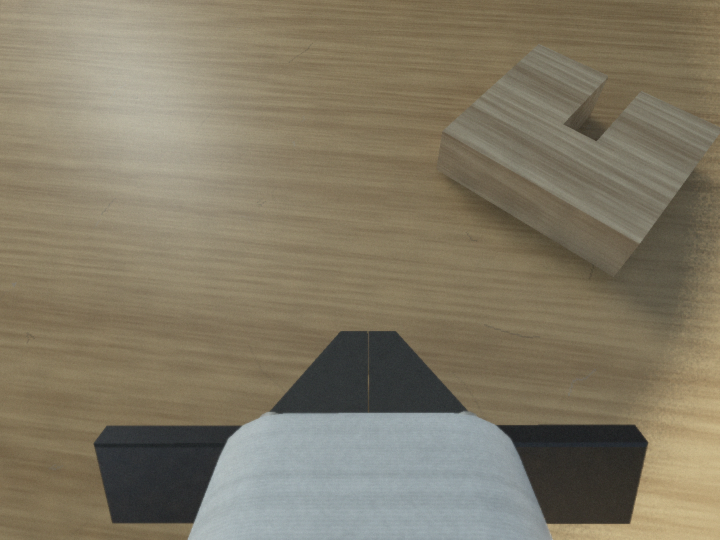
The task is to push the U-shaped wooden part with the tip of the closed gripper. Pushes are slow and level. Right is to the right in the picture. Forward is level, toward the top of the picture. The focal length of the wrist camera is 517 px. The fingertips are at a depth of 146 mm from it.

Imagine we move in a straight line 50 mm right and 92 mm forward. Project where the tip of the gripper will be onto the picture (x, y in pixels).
(498, 112)

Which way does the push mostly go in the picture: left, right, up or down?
up

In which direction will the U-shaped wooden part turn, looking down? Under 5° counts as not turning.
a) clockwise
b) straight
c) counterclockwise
a

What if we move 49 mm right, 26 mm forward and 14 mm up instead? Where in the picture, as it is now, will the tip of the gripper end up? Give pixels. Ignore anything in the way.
(540, 234)

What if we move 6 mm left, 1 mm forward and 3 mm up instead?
(346, 335)

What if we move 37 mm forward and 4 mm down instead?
(367, 241)
